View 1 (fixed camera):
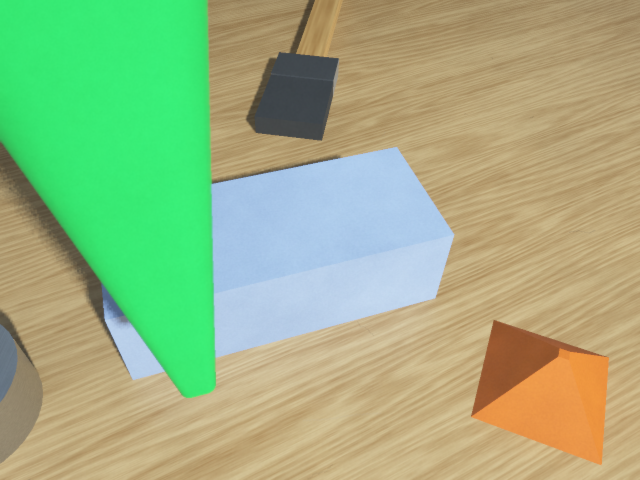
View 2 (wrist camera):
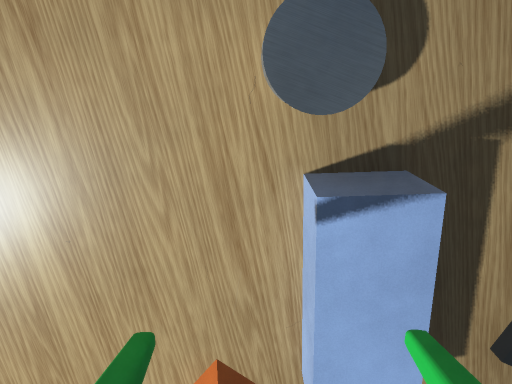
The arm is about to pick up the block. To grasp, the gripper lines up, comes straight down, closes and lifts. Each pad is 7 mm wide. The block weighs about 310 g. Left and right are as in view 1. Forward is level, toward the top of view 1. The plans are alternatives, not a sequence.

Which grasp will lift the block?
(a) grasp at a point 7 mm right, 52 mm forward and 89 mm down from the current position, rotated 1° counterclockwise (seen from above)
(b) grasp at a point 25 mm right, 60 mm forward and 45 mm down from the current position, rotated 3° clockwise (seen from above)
(a)

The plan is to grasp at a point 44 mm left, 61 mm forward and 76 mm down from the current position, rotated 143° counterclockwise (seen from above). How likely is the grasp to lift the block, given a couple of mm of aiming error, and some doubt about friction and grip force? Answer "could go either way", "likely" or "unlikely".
unlikely

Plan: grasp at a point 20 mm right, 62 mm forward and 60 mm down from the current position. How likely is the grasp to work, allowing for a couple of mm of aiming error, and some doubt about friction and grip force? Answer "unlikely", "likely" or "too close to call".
likely

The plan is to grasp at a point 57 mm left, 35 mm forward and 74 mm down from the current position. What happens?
The fingers miss it, and close on air.

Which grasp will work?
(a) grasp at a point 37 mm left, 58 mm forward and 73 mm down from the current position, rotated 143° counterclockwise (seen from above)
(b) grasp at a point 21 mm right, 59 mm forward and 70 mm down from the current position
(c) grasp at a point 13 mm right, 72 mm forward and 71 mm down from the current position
(b)

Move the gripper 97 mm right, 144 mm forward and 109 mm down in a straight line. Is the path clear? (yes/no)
no
